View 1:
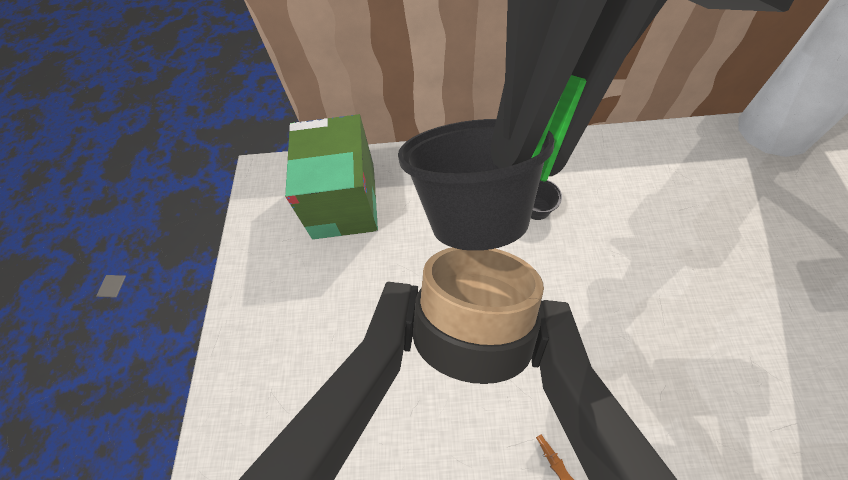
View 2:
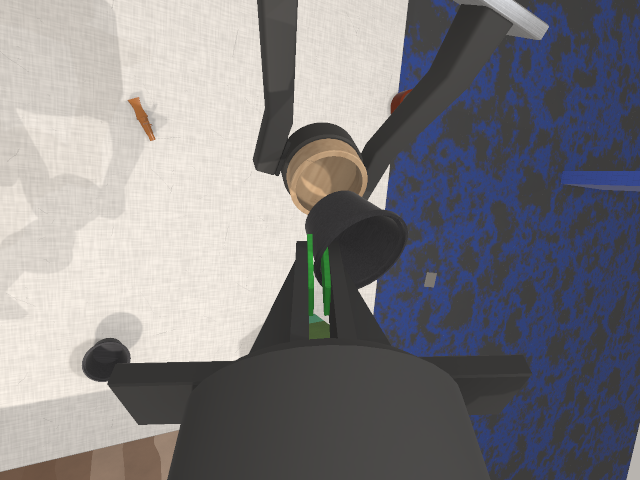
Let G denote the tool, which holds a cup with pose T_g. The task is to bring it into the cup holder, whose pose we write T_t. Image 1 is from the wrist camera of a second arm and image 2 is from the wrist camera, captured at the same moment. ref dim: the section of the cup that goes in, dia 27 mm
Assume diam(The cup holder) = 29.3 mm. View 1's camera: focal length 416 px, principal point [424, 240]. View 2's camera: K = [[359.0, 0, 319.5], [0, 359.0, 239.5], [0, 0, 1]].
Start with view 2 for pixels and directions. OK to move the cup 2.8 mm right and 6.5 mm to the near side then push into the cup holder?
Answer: No. Swing the cup's back end 12° left and 5° to the near side, pivoting on its leading end. Then make that move, and slide it straight in.
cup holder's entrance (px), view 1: [483, 274]
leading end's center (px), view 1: [479, 223]
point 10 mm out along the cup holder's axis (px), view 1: [488, 243]
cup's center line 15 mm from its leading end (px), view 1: [476, 174]
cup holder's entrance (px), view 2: [329, 187]
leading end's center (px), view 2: [334, 218]
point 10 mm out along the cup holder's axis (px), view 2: [335, 200]
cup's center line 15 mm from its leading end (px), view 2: [352, 240]
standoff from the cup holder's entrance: 12.6 mm
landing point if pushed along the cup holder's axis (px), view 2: [328, 200]
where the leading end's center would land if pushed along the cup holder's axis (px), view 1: [474, 261]
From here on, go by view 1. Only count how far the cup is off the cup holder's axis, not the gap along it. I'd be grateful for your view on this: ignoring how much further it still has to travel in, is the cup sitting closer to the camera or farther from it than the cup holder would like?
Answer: farther
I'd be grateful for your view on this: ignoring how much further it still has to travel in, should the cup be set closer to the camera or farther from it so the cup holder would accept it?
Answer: closer
